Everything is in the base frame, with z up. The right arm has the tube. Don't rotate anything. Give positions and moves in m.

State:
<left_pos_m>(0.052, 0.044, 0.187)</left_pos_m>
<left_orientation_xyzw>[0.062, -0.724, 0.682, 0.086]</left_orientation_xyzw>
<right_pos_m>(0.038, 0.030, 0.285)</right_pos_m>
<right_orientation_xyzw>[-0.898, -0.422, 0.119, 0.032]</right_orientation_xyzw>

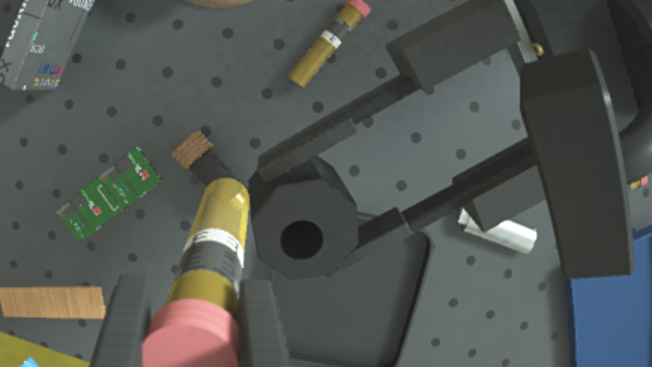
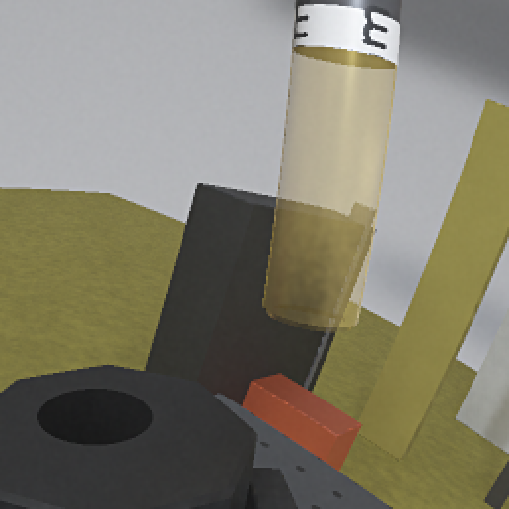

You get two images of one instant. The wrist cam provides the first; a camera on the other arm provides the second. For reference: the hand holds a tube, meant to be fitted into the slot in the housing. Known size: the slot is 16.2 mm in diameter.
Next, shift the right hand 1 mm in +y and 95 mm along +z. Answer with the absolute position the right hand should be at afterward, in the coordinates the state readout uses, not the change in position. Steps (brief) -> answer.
Now at (0.038, 0.030, 0.285)
Move by (0.000, 0.001, 0.095)
x: 0.038 + 0.000 = 0.038
y: 0.030 + 0.001 = 0.031
z: 0.285 + 0.095 = 0.380
So: (0.038, 0.031, 0.380)
